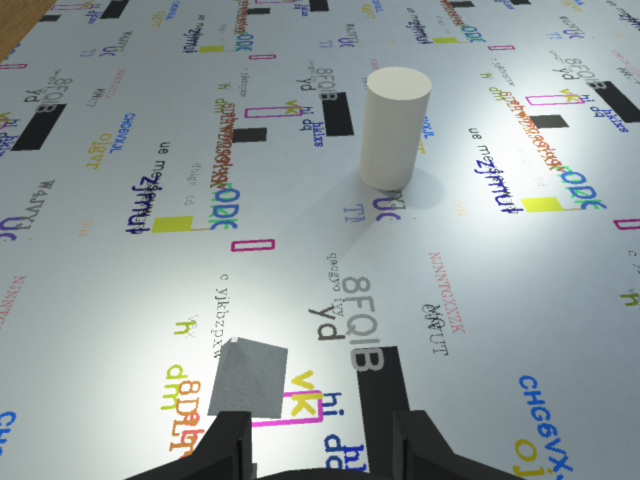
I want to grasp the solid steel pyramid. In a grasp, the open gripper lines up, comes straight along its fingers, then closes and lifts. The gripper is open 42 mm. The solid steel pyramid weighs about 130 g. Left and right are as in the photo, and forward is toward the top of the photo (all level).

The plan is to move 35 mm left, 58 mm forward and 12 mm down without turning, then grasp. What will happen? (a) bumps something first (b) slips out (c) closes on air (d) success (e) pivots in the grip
c

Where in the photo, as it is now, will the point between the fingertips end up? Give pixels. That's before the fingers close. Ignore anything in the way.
(238, 297)
